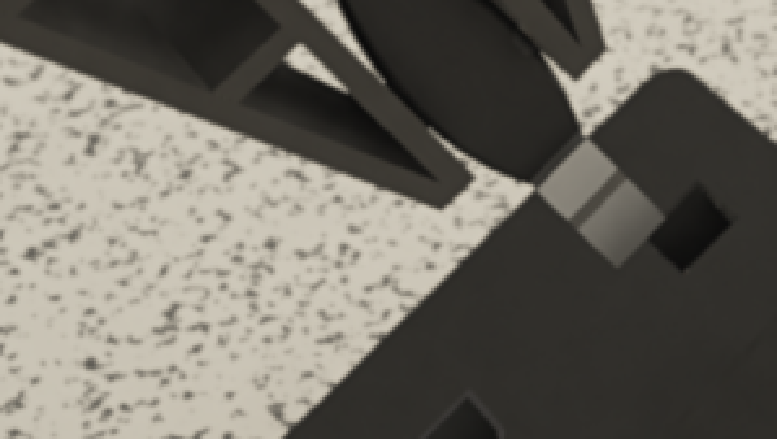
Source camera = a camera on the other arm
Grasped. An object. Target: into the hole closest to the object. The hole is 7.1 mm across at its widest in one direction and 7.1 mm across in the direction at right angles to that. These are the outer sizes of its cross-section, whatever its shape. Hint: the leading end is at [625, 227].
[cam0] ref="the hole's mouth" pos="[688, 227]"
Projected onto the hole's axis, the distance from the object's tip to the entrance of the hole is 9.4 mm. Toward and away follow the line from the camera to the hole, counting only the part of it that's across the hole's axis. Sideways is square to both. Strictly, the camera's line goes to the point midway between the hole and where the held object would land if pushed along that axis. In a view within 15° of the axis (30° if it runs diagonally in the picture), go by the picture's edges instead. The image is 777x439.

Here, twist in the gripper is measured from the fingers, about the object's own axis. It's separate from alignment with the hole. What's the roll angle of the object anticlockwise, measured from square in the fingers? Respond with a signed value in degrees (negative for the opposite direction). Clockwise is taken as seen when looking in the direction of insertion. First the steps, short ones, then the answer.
Across its leading end, its midline runs from [601, 252] to [649, 202]
Square in the fingers, that would run from [601, 252] to [649, 202]
So it's rolled about 0°
Final answer: 0
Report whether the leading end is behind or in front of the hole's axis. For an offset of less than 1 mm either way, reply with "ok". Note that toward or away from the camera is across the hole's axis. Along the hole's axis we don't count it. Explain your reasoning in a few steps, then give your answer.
Leading end at [625, 227], hole at [688, 227]
Gap along the axis ≈ 9.4 mm
Pushed straight in, it lands at [675, 280]
Its miss has a component of 29.1 px toward the viewer
Scale that way ≈ 7.54 px/mm
Offset = 29.1 / 7.54 = 3.9 mm
Final answer: In front
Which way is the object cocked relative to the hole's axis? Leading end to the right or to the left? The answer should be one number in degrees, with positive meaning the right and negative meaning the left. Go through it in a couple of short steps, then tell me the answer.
Leading end at [625, 227]
30 mm back along its center line: [440, 44]
If it were straight, that would be at [450, 41]
The difference has a component of 9.0 px to the left
At about 12.25 px/mm, that's 9.0 / 12.25 = 0.7 mm
Its back end leans asin(0.7 / 30) = 1° that way, so its leading end points to the right
Final answer: 1
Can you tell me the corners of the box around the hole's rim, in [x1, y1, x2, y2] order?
[643, 183, 735, 272]
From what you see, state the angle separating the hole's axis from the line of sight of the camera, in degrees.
45 deg
